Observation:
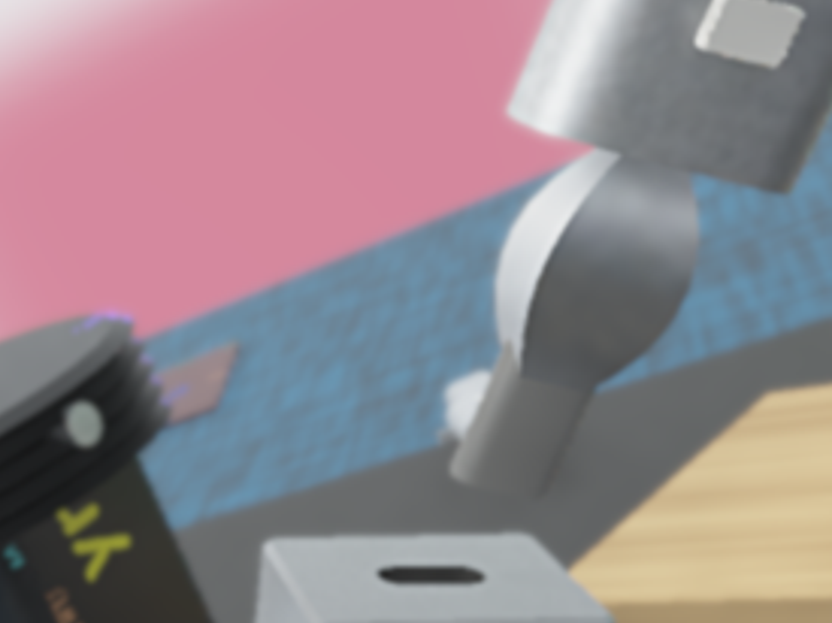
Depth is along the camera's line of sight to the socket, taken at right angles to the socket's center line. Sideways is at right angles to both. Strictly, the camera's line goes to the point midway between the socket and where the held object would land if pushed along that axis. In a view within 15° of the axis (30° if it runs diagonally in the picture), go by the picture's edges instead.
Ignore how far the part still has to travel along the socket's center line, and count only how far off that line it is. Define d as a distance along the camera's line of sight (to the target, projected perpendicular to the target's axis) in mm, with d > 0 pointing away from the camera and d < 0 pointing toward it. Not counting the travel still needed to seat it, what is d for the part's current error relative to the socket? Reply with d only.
1
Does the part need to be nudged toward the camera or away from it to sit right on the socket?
Toward it
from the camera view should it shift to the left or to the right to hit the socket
to the left
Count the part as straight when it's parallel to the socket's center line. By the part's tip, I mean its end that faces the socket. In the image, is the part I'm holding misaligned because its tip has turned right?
No
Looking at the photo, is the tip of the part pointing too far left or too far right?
It's pointing too far left.
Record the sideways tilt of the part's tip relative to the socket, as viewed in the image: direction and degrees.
Left, 15°
